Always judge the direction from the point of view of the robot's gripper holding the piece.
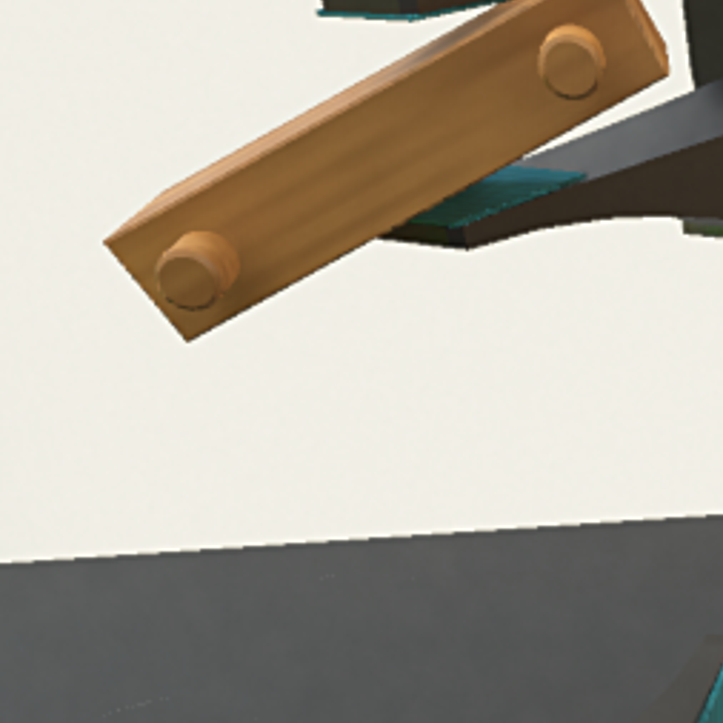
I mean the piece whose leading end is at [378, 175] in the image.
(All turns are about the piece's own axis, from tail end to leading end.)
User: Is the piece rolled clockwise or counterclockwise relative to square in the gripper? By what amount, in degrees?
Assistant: clockwise, 24°
